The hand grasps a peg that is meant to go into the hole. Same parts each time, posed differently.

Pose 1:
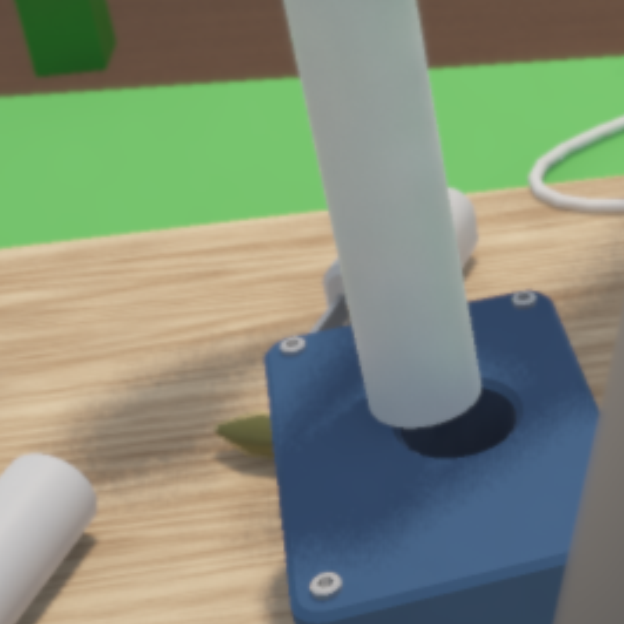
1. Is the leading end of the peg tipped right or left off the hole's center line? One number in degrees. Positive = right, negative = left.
2

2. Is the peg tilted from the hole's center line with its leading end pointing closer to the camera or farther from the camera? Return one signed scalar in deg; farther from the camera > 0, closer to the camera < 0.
-4

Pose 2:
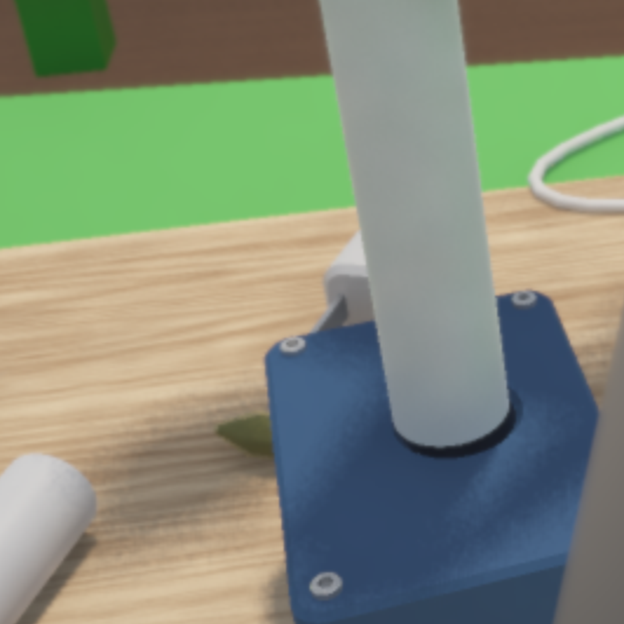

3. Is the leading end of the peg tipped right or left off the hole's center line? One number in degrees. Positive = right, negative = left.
0

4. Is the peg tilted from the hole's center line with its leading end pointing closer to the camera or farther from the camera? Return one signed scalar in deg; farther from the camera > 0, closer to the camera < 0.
-1

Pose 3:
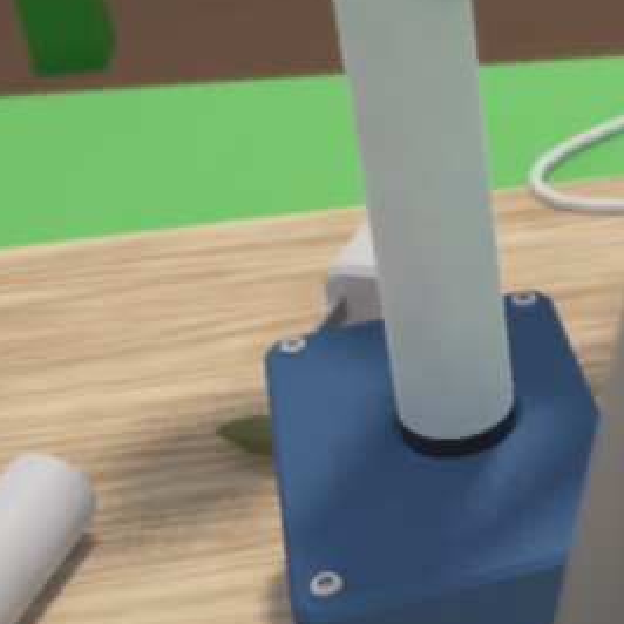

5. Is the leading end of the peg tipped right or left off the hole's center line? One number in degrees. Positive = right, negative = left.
0

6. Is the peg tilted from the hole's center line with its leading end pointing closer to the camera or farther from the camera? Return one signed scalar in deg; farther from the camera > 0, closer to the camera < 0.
0
